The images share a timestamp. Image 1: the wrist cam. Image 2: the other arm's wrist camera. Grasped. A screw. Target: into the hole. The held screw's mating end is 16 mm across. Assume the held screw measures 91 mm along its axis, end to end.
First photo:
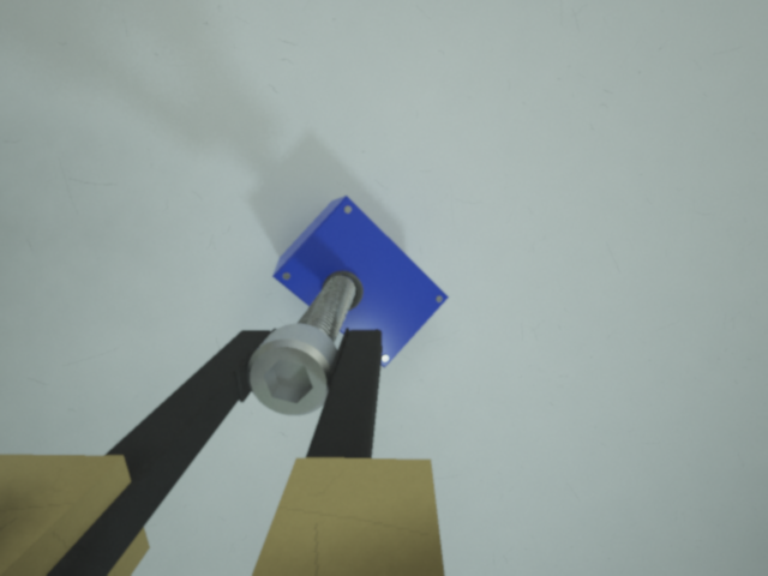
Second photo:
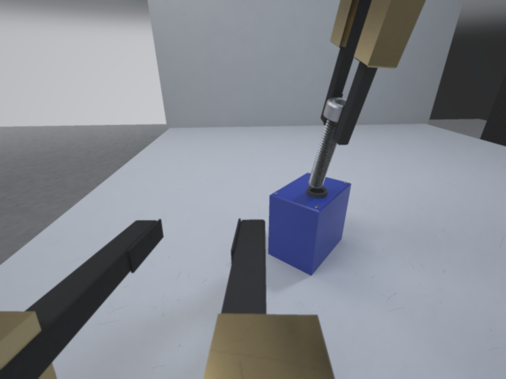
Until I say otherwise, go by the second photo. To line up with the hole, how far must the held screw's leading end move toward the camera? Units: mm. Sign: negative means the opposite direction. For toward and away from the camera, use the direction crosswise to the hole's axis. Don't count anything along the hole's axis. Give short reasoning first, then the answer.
The second photo: leading end at [315, 183], hole at [317, 189]
The first photo: leading end at [341, 289], hole at [343, 292]
Let g be the gap along the axis, d the offset away from the second photo's camera, and s the offset to the right in the second photo
s ≈ -2.7 mm
In the second photo it looks 5.7 mm out along the axis: 0.91 g + 0.42 d = 5.7
In the first photo it looks -0.2 mm across the axis (right is positive): 0.66 d - 0.75 s = -0.2
Solving: g = 7.8 mm, d = -3.4 mm
=> -3.4

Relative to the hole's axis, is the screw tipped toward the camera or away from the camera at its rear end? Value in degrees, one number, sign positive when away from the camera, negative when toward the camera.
-14

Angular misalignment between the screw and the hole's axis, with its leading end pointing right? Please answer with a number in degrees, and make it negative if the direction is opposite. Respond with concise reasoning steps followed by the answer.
Leading end at [315, 183]
50 mm back along its center line: [328, 144]
If it were straight, that would be at [320, 138]
The difference has a component of 8.6 px right
At about 1.05 px/mm, that's 8.6 / 1.05 = 8.2 mm
Its rear end leans asin(8.2 / 50) = 9° that way, so its leading end points left
=> -9
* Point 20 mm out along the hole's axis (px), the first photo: [348, 300]
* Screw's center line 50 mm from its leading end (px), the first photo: [320, 325]
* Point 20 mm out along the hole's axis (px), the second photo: [319, 172]
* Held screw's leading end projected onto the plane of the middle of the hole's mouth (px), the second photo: [314, 190]
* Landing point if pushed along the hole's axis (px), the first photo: [339, 286]
